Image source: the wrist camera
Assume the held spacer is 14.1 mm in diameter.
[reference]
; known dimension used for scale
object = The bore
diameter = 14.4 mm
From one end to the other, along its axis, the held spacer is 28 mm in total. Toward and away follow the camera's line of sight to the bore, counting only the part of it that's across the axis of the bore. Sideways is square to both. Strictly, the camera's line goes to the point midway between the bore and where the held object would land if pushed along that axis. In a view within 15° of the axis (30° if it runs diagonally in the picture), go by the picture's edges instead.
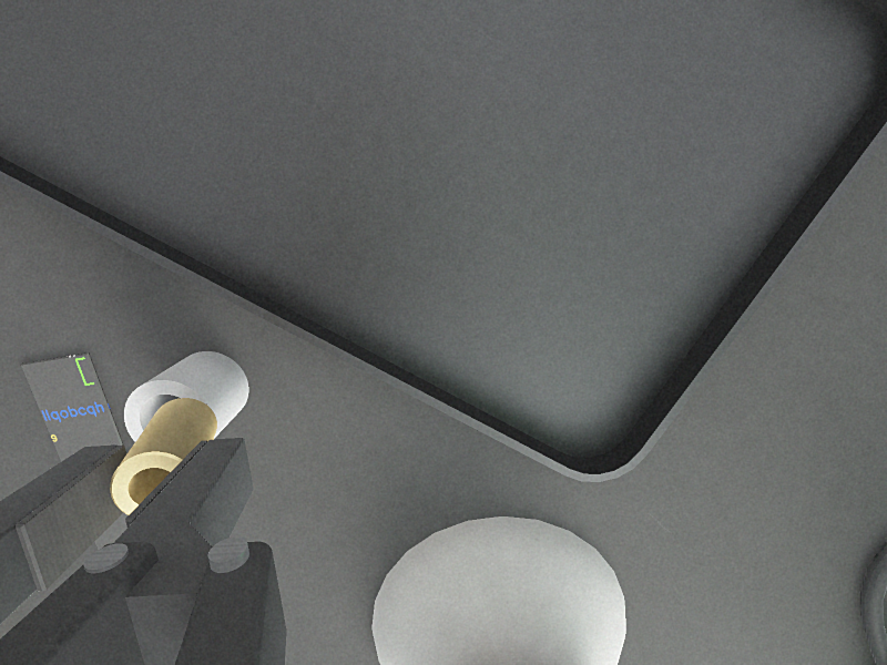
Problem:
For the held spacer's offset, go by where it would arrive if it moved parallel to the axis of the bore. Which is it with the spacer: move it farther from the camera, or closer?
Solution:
Move it farther from the camera, 5 mm.
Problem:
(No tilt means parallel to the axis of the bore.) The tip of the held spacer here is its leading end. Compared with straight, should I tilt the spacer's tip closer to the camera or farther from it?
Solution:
Closer to the camera.
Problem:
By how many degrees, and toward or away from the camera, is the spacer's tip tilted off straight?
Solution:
13 degrees, away from the camera.
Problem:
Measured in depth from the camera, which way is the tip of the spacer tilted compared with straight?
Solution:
Away from the camera
